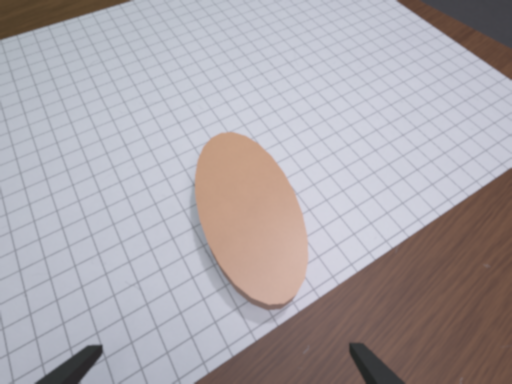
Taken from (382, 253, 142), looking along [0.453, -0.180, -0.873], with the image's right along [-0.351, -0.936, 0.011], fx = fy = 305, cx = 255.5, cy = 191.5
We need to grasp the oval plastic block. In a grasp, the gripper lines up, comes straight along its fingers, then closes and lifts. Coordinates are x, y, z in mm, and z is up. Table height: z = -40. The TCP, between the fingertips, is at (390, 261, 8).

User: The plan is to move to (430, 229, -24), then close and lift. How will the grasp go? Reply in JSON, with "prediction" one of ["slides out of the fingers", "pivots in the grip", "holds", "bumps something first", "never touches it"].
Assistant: {"prediction": "holds"}

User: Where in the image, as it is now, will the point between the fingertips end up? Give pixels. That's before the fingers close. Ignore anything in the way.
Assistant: (263, 254)

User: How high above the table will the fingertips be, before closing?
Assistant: 16 mm

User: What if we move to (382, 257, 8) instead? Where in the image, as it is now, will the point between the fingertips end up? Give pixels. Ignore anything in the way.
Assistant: (242, 368)

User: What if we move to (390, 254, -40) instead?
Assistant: (244, 346)

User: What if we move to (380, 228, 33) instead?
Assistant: (326, 337)
